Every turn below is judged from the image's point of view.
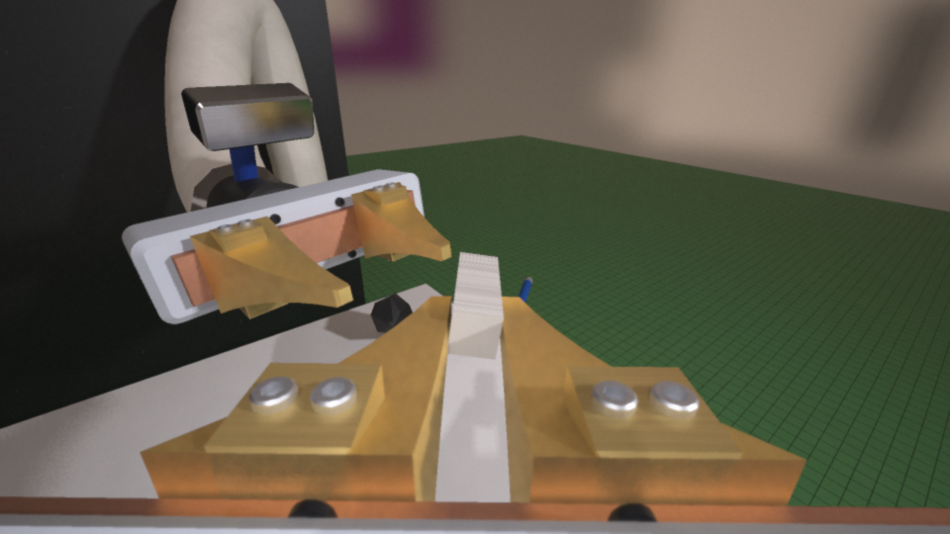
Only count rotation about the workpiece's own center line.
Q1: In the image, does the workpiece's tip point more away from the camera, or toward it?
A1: Away
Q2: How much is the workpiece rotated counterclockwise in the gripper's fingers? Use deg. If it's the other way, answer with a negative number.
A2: -7
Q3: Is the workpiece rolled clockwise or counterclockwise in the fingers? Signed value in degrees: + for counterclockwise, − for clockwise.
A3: -7
